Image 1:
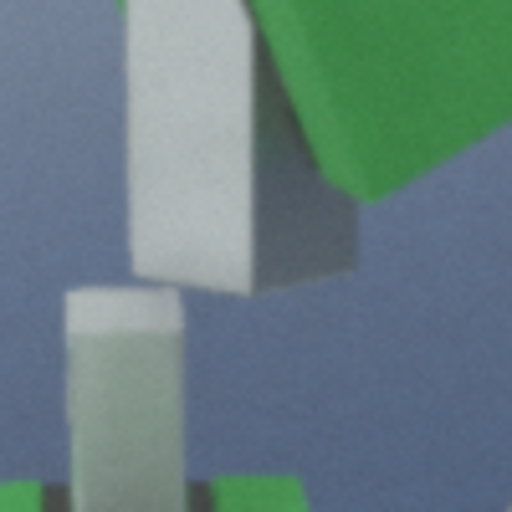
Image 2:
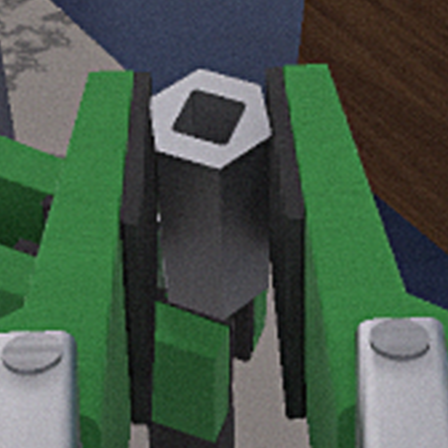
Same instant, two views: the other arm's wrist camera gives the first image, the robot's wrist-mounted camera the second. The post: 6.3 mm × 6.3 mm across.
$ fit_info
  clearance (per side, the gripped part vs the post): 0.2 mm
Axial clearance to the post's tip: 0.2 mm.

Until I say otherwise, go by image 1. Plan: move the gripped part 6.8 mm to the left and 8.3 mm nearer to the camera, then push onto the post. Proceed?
Yes. It's already straight, so go ahead.
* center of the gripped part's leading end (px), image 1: (241, 253)
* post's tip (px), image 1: (123, 309)
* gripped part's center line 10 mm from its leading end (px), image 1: (241, 89)
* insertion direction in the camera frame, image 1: [0.01, 0.92, 0.39]
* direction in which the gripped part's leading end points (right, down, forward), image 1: [0.01, 0.92, 0.39]
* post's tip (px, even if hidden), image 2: (178, 211)
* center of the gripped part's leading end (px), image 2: (214, 270)
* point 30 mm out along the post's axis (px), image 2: (169, 57)
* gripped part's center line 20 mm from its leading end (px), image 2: (211, 173)
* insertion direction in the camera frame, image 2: [0.01, 0.73, 0.68]
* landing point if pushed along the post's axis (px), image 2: (214, 271)
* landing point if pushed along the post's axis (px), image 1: (241, 256)
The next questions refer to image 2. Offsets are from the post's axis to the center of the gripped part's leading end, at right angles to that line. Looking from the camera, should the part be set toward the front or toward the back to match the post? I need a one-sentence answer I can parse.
It should be set toward the back.
